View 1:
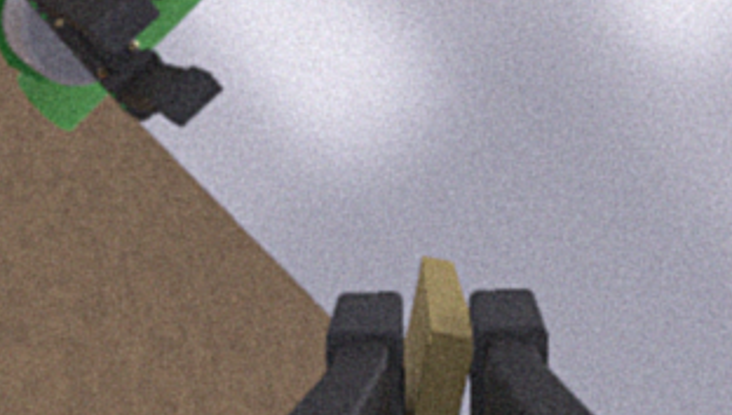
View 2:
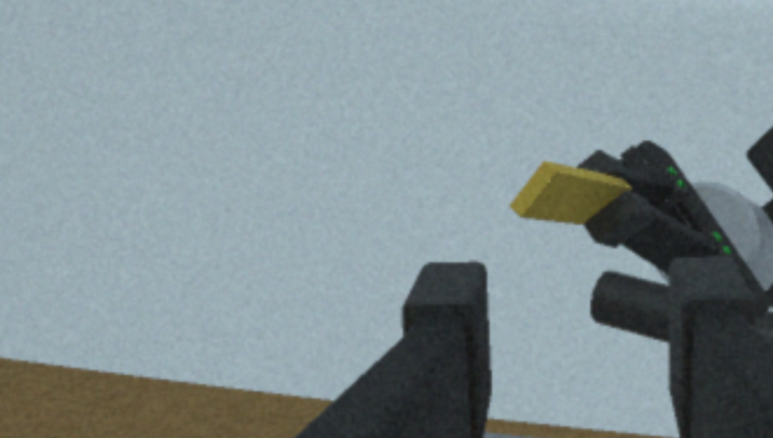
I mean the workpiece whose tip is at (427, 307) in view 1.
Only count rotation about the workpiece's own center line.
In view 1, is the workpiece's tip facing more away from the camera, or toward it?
away
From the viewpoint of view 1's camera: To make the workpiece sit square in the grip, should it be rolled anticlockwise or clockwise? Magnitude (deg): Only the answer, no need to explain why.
anticlockwise, 13°
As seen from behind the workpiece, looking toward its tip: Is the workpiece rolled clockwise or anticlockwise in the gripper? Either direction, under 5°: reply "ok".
clockwise
